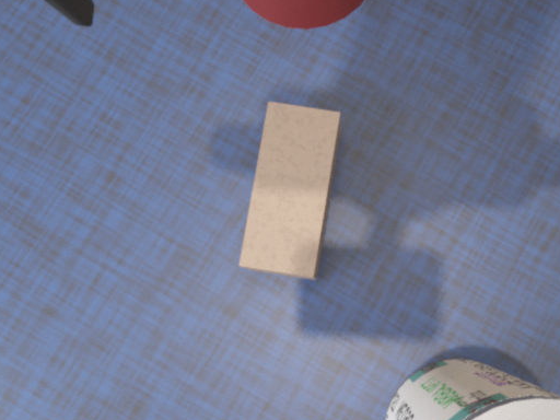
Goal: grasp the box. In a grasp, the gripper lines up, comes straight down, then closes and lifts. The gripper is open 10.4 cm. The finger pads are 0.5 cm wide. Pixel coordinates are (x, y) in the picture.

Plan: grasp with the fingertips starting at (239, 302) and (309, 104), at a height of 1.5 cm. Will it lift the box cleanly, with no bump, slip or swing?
Yes.
